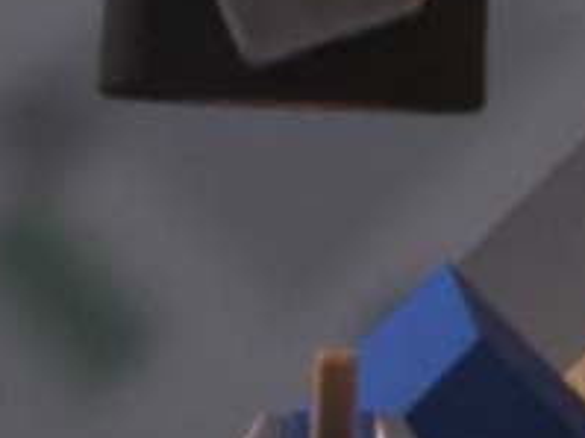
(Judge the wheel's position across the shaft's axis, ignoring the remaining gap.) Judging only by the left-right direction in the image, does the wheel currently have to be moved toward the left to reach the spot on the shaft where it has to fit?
No
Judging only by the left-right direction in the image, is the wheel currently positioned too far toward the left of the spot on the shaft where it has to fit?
Yes
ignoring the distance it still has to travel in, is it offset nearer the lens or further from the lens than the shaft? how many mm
nearer the lens, 3.2 mm
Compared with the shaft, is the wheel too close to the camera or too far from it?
Too close
